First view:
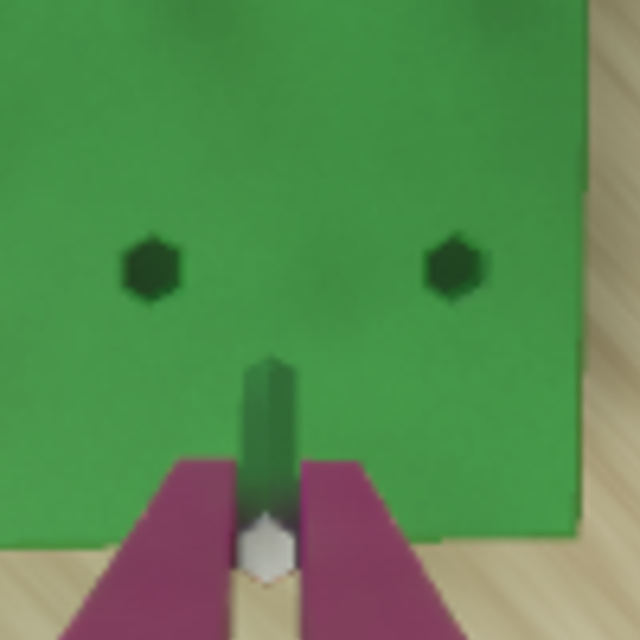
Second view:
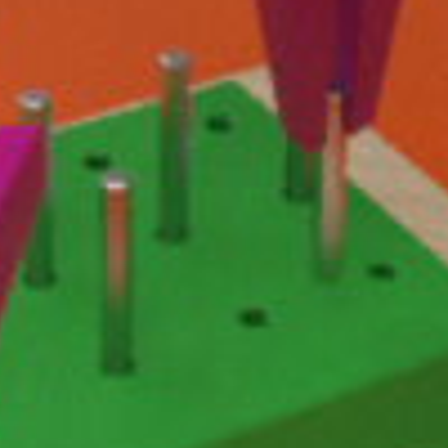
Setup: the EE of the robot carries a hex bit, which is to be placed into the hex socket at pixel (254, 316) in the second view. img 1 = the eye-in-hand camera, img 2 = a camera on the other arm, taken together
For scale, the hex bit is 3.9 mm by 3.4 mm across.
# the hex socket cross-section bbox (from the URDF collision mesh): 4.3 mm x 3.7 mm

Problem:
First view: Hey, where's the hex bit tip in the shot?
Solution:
[270, 384]

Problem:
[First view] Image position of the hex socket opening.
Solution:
[154, 270]

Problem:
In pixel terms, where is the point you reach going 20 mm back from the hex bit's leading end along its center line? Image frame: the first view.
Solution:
[268, 480]

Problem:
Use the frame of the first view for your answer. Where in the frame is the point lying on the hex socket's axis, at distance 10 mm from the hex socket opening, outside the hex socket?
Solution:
[171, 284]

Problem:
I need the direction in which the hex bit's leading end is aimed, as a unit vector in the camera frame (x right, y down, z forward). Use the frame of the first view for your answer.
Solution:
[0.01, -0.31, 0.95]

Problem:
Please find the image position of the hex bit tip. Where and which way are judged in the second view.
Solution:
[327, 274]

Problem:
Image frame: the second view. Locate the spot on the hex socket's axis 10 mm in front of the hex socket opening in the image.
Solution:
[257, 252]

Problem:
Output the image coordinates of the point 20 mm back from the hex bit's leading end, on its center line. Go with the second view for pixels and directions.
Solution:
[329, 162]

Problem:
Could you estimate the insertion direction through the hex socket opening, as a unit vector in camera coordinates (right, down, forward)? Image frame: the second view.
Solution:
[-0.05, 0.83, 0.55]

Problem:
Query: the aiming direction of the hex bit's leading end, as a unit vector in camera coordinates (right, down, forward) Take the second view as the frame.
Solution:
[-0.01, 0.70, 0.71]

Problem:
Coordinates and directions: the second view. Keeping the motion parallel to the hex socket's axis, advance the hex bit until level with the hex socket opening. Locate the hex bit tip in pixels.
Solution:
[324, 327]

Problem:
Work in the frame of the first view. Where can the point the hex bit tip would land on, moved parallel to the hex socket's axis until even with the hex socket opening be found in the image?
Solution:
[251, 368]

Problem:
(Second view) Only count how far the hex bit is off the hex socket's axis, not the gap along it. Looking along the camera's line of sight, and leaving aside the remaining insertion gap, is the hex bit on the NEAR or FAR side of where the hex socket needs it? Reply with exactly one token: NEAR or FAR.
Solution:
NEAR

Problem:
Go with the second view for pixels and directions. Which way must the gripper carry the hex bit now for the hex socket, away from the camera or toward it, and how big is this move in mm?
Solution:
Away from the camera, 2 mm.

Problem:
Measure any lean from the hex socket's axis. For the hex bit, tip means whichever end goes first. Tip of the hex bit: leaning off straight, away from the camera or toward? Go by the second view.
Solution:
Away

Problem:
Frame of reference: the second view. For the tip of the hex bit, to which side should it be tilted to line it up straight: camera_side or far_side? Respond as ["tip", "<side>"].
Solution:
["tip", "camera_side"]

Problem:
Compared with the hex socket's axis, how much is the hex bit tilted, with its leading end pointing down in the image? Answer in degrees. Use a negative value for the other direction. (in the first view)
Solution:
-9

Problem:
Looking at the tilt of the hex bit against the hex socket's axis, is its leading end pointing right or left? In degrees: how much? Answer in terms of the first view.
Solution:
8° right

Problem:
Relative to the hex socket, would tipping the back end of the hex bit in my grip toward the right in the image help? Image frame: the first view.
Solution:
Yes
